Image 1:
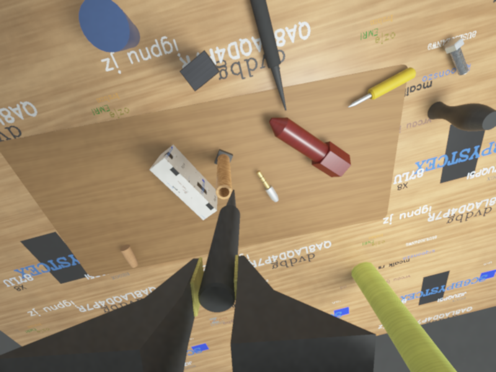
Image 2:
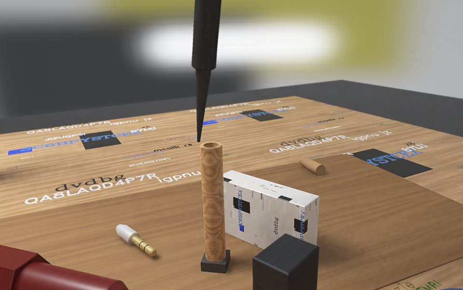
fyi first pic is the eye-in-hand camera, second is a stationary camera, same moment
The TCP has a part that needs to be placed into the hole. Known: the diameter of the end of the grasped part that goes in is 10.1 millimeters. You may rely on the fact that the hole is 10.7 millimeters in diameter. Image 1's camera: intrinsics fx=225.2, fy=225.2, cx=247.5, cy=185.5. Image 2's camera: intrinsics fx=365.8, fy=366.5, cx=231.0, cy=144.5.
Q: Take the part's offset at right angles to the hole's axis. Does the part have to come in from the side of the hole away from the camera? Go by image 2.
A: No
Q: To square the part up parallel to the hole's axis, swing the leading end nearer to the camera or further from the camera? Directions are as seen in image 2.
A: nearer
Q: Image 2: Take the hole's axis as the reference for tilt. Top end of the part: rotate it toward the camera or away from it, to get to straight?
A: Away
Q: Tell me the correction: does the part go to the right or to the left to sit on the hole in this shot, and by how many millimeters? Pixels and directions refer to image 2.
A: To the right, 8 millimeters
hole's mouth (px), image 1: (223, 192)
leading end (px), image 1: (233, 190)
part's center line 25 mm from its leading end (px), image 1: (231, 200)
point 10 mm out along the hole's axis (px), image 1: (224, 197)
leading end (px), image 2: (198, 141)
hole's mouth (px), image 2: (211, 144)
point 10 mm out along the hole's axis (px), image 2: (210, 131)
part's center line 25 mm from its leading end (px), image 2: (200, 106)
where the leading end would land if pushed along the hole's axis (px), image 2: (198, 147)
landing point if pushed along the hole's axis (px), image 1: (233, 188)
